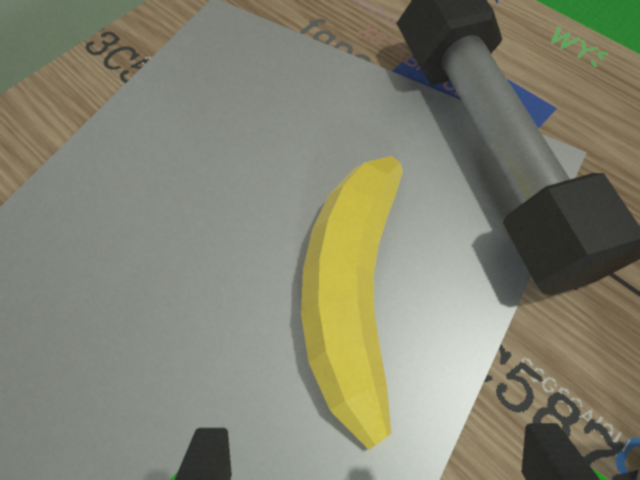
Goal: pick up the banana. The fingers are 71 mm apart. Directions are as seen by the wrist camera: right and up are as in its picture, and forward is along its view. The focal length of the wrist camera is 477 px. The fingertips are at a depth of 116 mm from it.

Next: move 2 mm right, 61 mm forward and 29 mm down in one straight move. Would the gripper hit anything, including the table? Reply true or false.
false

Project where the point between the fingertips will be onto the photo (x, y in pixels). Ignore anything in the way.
(361, 457)

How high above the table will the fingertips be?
23 mm

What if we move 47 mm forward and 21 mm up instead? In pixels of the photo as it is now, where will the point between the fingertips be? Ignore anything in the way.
(359, 328)
